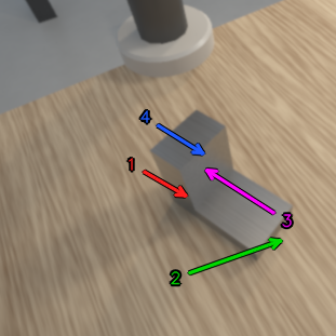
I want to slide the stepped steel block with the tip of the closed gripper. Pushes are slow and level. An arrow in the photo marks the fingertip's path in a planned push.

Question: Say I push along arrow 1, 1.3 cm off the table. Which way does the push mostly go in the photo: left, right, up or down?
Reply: right

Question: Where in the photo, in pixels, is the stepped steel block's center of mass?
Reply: (212, 180)

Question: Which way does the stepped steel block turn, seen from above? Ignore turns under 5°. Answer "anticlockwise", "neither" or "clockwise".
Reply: anticlockwise
